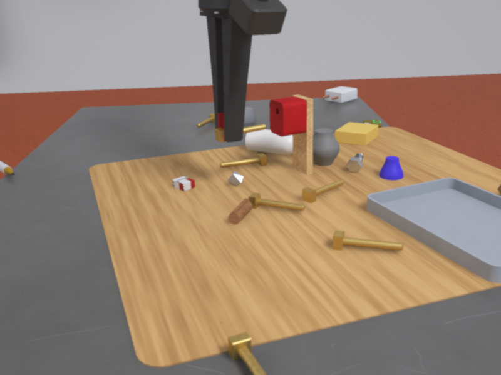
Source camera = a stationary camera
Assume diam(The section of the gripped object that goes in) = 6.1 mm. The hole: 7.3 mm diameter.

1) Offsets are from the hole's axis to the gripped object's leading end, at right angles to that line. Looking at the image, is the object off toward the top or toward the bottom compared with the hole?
It's off toward the bottom of the image.
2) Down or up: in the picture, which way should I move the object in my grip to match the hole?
up
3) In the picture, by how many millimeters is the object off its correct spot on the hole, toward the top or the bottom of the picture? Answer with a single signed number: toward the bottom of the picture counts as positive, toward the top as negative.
+14 mm
